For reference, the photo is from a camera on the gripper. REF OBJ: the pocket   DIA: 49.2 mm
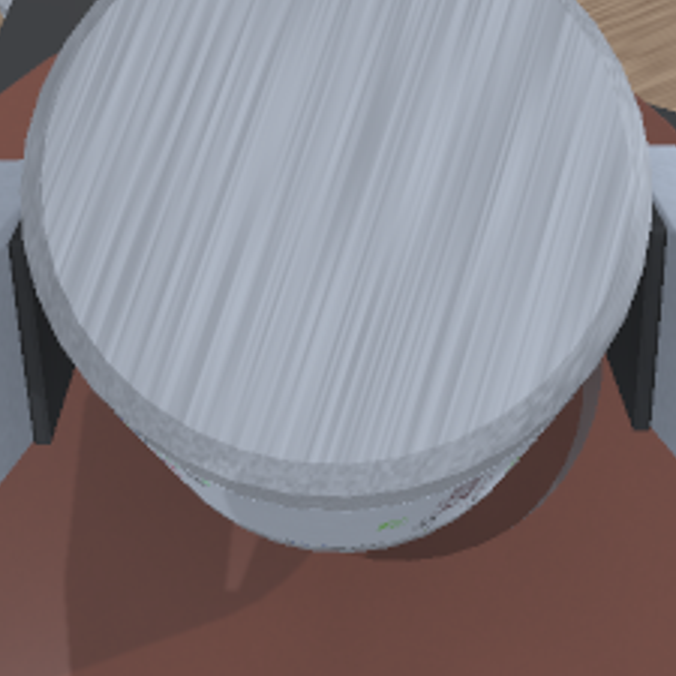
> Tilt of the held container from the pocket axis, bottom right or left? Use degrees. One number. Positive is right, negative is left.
0
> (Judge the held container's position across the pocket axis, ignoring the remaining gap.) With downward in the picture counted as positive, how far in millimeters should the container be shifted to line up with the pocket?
-1.3 mm
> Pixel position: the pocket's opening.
(399, 355)
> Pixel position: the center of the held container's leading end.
(342, 348)
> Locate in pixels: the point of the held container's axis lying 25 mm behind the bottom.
(340, 294)
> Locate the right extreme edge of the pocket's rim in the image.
(601, 353)
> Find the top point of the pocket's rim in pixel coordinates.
(396, 160)
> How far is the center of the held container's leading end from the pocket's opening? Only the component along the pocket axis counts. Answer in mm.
Unclear from nearly end-on: roughly 2 to 20 mm. A look from the side would settle it.
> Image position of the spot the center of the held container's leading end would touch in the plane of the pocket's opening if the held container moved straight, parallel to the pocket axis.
(342, 366)
